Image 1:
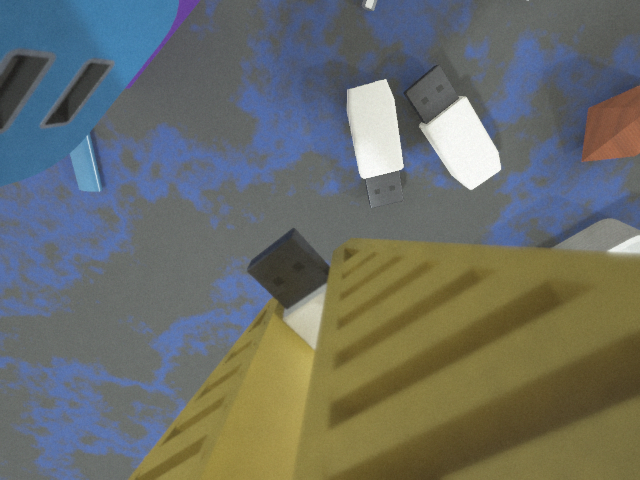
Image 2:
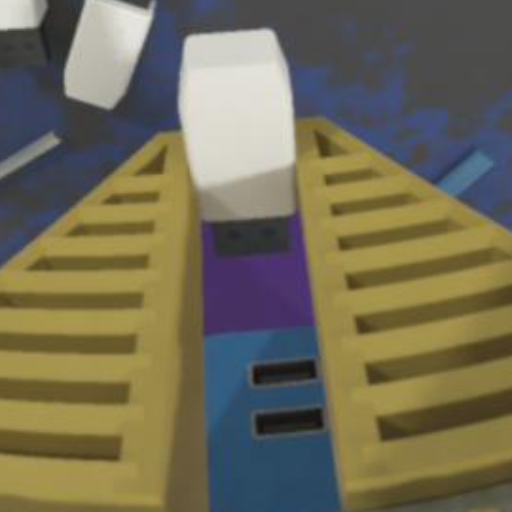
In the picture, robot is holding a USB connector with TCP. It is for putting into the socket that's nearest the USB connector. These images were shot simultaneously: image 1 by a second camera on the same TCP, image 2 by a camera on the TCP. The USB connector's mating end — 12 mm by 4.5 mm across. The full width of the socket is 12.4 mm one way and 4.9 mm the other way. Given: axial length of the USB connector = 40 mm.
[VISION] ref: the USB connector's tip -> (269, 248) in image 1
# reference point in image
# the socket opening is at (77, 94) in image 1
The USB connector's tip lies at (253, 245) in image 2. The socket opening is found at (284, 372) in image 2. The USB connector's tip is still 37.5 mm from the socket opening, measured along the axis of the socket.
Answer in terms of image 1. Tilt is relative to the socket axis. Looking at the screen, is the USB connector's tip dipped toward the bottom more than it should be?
No

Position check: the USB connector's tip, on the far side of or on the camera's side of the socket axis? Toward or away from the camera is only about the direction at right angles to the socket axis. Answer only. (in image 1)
far side

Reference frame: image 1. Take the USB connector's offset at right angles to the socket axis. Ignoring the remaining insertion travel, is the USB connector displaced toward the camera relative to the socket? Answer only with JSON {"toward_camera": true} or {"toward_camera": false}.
{"toward_camera": false}
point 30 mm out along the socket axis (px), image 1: (228, 235)
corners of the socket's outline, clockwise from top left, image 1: (89, 62), (111, 64), (67, 121), (43, 125)
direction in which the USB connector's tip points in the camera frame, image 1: [-0.63, -0.71, -0.32]
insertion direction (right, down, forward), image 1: [-0.65, -0.69, -0.33]
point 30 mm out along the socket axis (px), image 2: (272, 286)
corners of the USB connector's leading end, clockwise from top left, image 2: (215, 237), (289, 232), (291, 252), (216, 258)
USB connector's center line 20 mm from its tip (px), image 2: (242, 160)
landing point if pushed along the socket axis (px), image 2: (271, 360)
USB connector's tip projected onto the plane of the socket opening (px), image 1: (100, 83)
